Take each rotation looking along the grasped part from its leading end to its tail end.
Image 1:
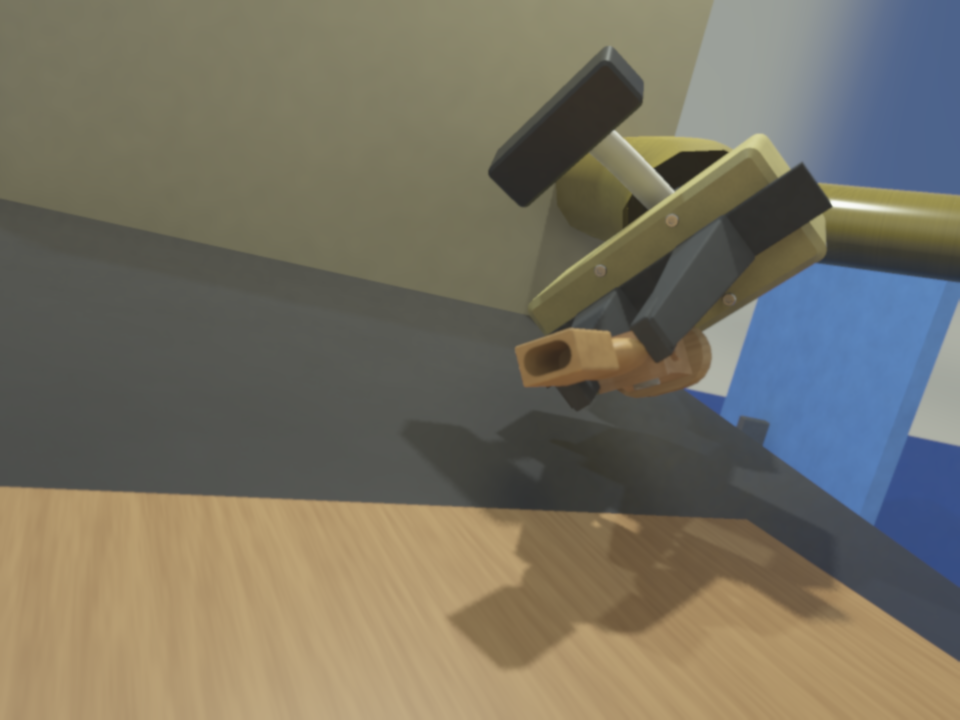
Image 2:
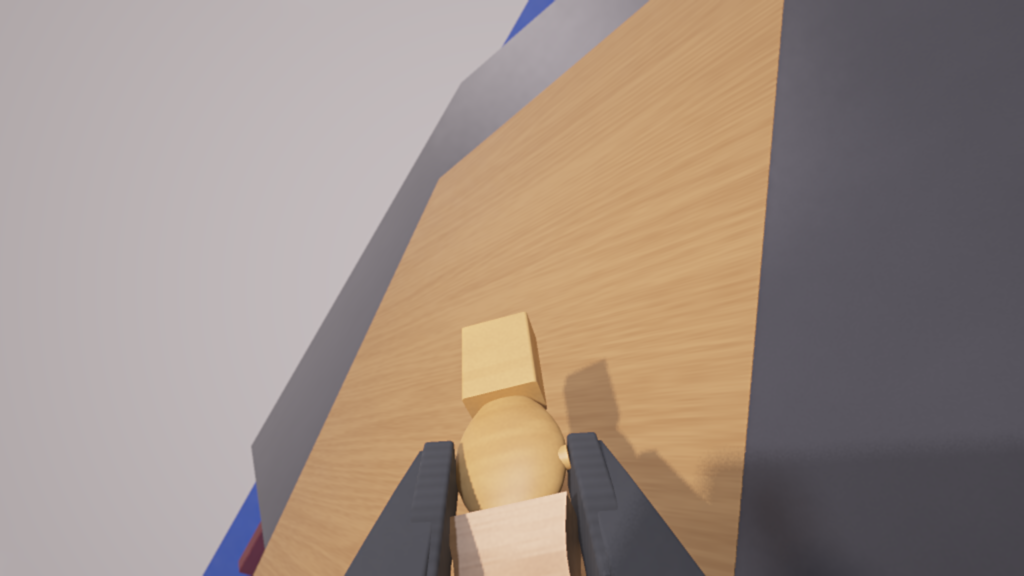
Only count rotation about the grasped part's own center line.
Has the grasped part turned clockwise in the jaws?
yes

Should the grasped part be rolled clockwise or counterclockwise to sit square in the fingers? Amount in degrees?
14 degrees counterclockwise
